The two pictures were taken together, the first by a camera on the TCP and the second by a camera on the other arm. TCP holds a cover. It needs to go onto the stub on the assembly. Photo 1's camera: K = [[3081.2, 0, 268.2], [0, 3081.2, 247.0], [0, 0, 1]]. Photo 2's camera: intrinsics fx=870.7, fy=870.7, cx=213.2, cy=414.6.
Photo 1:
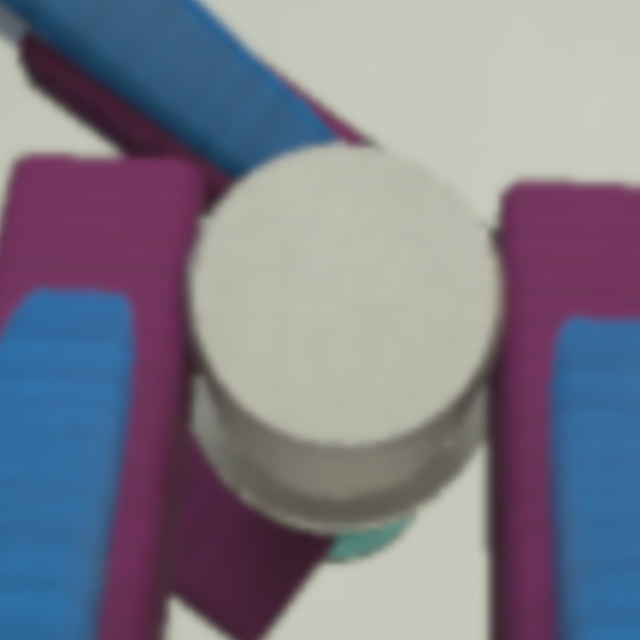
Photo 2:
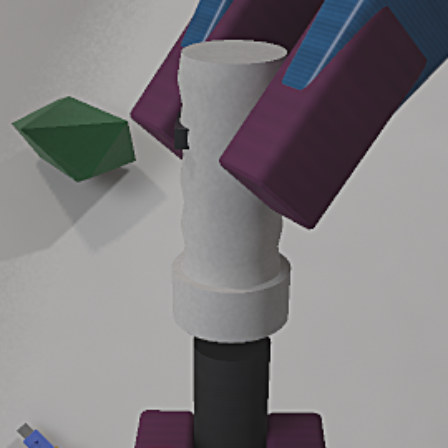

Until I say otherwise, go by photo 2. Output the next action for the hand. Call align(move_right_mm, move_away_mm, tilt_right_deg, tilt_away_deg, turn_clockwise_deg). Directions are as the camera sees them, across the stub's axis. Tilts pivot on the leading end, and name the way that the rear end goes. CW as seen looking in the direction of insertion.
align(0.3, 0.2, 0, 0, 0)
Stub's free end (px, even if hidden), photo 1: (339, 390)
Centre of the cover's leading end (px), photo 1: (340, 377)
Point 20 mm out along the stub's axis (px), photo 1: (341, 357)
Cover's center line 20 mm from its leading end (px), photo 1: (342, 341)
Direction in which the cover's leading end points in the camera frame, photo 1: [0.02, 0.14, 0.99]
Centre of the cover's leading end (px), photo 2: (230, 315)
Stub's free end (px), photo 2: (231, 341)
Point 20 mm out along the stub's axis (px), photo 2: (233, 227)
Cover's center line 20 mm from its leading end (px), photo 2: (232, 196)
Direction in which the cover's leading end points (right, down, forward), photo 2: [0.00, 0.82, 0.57]
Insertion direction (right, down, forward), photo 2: [0.00, 0.82, 0.57]
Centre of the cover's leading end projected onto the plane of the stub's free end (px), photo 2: (230, 341)
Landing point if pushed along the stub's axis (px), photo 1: (340, 385)
